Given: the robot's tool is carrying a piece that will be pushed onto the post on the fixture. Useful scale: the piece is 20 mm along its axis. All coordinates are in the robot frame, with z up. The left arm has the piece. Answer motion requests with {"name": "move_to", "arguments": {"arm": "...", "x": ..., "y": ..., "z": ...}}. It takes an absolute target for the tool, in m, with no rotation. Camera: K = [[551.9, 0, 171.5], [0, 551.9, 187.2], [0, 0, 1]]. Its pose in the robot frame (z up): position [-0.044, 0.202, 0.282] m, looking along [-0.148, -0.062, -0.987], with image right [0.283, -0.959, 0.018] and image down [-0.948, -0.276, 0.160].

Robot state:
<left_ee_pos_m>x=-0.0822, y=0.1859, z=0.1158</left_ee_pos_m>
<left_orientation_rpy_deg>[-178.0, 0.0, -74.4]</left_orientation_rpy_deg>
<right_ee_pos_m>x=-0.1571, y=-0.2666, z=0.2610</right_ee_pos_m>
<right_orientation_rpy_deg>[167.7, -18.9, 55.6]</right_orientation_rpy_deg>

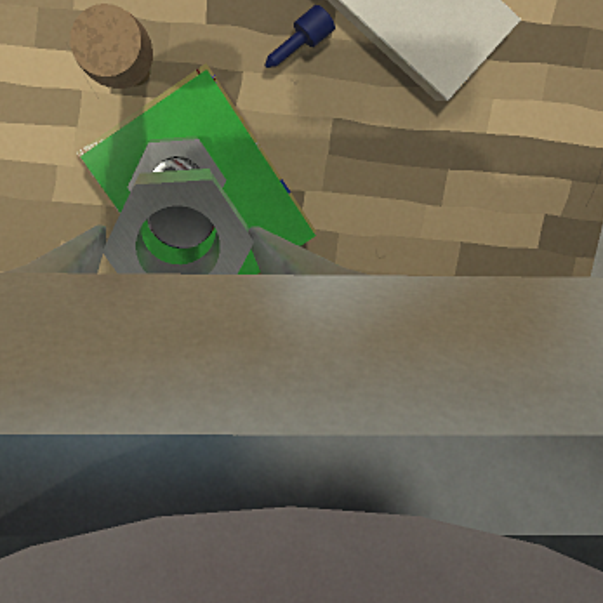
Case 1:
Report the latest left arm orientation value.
[-178.0, 0.0, -74.4]

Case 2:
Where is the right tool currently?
x=-0.1571, y=-0.2666, z=0.2610

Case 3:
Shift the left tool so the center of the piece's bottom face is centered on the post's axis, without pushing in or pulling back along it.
{"name": "move_to", "arguments": {"arm": "left", "x": -0.0777, "y": 0.1859, "z": 0.1158}}
